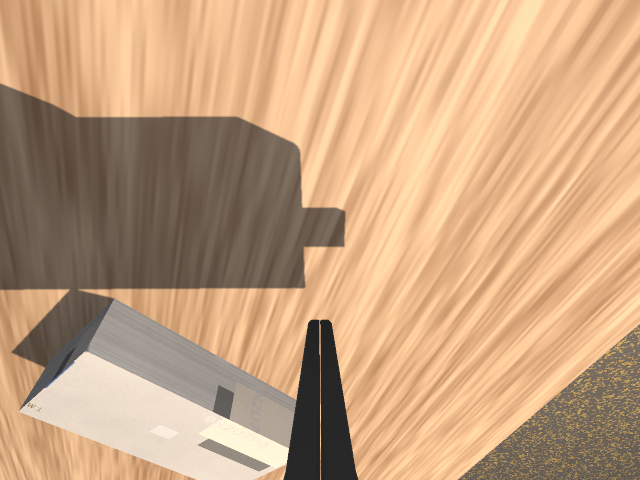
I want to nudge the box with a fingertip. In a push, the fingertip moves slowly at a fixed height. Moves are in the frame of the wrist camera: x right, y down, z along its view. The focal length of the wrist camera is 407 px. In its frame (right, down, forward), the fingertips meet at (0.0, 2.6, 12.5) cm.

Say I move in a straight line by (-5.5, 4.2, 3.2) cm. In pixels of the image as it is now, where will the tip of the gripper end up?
(178, 415)

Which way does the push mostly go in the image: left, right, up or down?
left

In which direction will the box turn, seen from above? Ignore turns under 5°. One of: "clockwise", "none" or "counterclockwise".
none

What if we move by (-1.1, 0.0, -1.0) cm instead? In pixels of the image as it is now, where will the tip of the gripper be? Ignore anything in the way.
(279, 331)

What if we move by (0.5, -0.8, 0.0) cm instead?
(336, 297)
